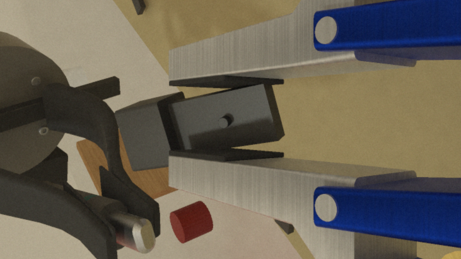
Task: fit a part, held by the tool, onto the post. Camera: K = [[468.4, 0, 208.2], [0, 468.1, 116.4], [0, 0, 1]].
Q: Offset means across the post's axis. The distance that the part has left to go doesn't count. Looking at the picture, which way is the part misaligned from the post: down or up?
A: Up
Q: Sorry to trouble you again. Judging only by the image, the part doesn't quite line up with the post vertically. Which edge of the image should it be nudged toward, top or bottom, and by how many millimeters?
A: Bottom, 29.9 mm
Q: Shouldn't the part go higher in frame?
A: No
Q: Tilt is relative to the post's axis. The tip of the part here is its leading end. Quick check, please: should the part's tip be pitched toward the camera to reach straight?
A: No
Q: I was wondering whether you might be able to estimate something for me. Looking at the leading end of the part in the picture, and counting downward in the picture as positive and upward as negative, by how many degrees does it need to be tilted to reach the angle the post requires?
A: -14°
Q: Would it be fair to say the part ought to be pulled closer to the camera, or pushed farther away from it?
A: pushed
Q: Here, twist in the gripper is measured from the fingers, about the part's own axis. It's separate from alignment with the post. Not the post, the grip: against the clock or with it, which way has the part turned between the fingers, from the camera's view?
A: against
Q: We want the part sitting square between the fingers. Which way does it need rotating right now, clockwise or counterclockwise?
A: It needs rotating clockwise, by 16°.
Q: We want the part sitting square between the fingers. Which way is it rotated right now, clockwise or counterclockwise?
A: Right now it's rotated counterclockwise, by 16°.
